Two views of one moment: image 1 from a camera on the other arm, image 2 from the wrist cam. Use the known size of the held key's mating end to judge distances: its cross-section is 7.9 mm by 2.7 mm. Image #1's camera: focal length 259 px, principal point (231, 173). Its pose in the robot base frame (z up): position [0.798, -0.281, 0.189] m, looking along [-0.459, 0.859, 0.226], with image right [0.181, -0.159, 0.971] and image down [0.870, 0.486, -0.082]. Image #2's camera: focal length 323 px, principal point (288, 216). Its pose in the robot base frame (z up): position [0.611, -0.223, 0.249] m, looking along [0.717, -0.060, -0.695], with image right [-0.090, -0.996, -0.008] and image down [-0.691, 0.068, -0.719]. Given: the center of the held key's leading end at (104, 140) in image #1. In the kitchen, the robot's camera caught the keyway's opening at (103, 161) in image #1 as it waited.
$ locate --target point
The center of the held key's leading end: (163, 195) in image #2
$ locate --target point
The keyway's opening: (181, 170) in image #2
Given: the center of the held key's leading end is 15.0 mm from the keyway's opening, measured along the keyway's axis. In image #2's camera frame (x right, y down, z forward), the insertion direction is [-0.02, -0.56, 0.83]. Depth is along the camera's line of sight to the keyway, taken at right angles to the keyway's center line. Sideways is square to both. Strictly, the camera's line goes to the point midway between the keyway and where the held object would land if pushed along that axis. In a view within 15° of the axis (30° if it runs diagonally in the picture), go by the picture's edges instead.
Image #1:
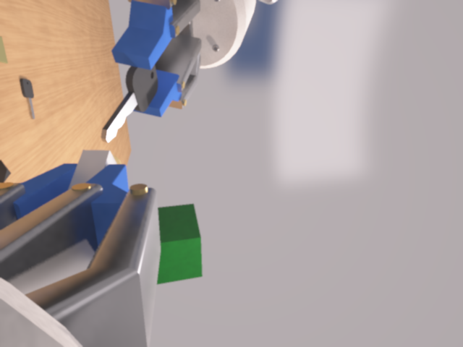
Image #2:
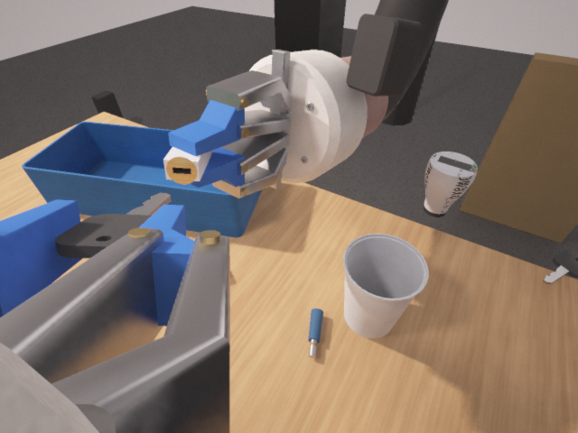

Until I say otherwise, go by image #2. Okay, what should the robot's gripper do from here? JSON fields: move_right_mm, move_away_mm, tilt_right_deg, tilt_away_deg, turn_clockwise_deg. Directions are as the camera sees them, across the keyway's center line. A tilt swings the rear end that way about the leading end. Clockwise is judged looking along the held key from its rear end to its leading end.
{"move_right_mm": 1.4, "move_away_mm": -6.3, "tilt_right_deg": 8, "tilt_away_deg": 13, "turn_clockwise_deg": 1}
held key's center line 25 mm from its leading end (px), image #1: (129, 104)
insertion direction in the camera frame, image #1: [0.02, 0.84, -0.55]
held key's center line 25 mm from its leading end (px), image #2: (140, 215)
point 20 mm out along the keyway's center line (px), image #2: (169, 192)
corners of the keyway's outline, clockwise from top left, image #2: (172, 167), (190, 168), (191, 174), (173, 173)
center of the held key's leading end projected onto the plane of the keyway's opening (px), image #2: (173, 179)
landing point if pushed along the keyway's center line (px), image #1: (95, 167)
